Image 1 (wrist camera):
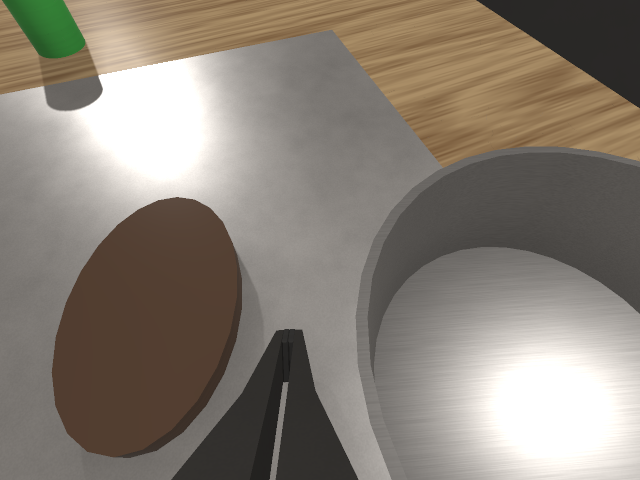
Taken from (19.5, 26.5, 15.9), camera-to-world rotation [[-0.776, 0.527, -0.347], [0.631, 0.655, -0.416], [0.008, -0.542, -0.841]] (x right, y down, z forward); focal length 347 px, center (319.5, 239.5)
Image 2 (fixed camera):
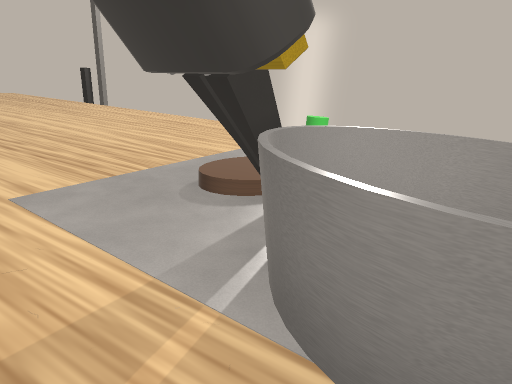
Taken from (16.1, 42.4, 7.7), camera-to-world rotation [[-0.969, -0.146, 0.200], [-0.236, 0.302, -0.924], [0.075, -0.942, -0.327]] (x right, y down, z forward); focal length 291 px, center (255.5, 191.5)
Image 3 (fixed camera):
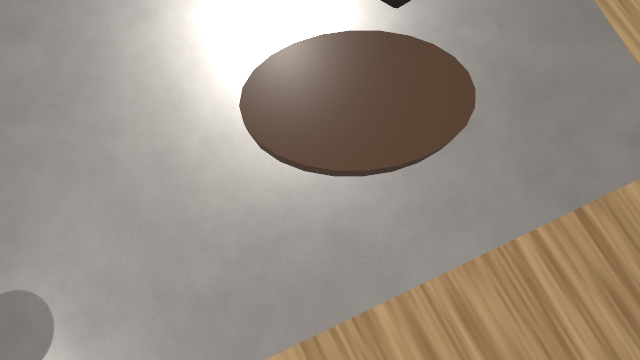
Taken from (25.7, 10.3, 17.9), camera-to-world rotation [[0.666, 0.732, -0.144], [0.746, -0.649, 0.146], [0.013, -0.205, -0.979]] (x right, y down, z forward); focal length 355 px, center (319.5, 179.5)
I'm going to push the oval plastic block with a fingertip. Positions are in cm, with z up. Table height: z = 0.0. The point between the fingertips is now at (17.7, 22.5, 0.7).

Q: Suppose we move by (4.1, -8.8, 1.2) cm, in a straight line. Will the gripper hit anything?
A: Yes.

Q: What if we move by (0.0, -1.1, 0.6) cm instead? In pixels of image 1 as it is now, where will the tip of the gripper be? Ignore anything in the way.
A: (273, 323)
